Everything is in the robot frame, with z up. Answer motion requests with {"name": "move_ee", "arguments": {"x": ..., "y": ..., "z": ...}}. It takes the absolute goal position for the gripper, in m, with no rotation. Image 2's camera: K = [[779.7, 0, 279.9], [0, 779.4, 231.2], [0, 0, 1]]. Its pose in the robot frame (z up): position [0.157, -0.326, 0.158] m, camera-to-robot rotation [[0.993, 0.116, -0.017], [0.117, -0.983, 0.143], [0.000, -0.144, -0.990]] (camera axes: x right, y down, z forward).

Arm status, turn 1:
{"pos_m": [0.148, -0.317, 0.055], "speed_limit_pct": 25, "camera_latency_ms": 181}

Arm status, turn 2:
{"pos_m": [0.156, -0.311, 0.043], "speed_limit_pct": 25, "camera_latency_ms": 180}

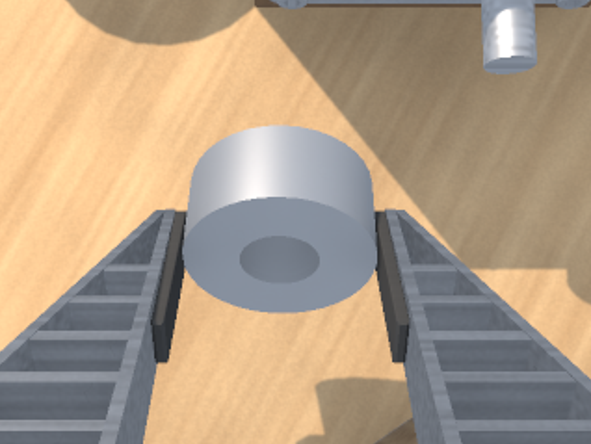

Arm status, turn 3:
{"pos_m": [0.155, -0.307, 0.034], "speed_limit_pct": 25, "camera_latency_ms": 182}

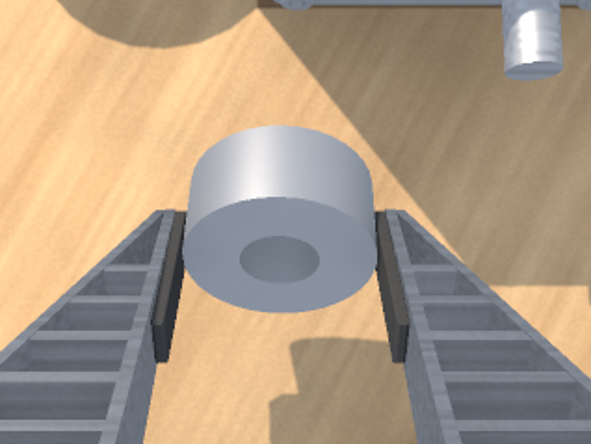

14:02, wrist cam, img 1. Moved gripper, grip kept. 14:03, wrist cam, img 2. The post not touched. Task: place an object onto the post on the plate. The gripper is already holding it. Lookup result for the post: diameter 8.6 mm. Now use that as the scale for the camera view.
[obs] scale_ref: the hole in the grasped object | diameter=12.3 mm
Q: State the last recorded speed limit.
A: 25%
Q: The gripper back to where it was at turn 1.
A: {"name": "move_ee", "arguments": {"x": 0.148, "y": -0.317, "z": 0.055}}
